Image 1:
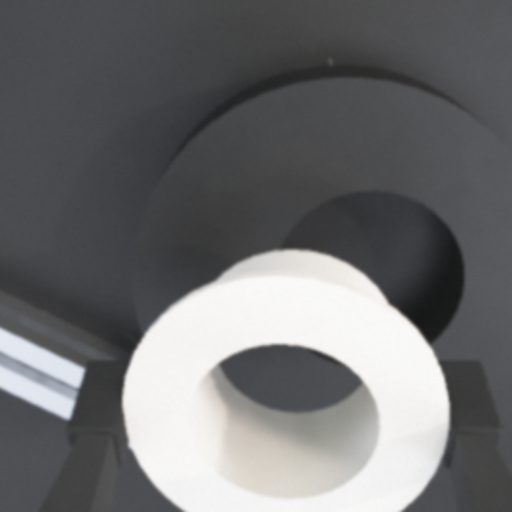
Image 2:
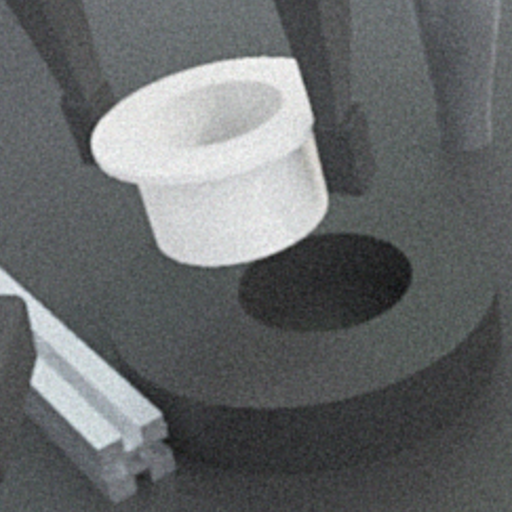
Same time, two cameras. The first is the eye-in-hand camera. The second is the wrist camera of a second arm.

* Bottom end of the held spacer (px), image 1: (294, 345)
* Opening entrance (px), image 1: (369, 283)
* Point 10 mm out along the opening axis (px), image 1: (375, 305)
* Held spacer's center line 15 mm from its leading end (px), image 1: (288, 390)
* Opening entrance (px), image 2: (324, 280)
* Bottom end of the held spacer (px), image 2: (241, 216)
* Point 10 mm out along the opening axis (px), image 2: (319, 243)
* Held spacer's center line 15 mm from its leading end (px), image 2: (225, 156)
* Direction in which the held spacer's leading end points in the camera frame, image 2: [0.19, 0.81, 0.55]
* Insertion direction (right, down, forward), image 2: [0.11, 0.82, 0.57]
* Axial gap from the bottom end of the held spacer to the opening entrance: 1.78 cm
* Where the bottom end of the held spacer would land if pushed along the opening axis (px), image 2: (254, 282)
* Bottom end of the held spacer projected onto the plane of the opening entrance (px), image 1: (293, 304)
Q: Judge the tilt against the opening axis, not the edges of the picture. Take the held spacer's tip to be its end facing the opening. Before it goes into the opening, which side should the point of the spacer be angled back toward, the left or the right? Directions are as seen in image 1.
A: It should be angled back toward the left.
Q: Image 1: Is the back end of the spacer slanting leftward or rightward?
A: It slants leftward.
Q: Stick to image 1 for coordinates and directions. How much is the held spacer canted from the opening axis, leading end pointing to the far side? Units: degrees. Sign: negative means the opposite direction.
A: 0
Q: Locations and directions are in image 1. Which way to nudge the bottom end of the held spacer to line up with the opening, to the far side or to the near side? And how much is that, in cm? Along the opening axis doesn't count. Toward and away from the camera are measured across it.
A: 0.24 cm to the near side
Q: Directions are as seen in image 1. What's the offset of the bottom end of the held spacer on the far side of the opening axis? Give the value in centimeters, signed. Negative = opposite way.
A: 0.24
